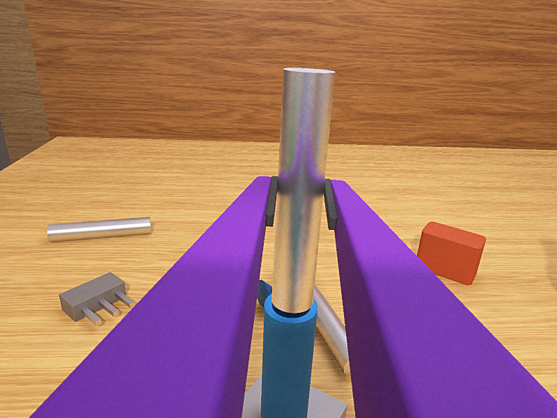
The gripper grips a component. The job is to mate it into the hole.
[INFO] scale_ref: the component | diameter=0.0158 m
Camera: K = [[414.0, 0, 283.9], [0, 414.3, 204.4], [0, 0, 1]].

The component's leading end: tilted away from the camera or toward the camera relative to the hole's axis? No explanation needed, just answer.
Toward
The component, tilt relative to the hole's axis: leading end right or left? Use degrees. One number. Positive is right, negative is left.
0
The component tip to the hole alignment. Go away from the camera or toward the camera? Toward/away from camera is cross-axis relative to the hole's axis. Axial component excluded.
Away
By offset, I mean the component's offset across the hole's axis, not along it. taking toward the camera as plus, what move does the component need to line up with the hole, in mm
-11.5 mm
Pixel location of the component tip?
(292, 300)
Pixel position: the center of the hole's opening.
(291, 305)
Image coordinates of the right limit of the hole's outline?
(310, 306)
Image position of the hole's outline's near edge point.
(290, 318)
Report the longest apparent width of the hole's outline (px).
39 px
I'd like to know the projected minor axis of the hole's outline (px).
24 px
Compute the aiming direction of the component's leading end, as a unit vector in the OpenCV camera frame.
[-0.05, 0.92, 0.38]
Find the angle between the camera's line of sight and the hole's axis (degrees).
52°
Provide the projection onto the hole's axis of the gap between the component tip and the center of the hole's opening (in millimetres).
11.4 mm
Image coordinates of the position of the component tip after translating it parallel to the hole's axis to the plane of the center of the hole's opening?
(290, 323)
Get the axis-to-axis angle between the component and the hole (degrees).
2°
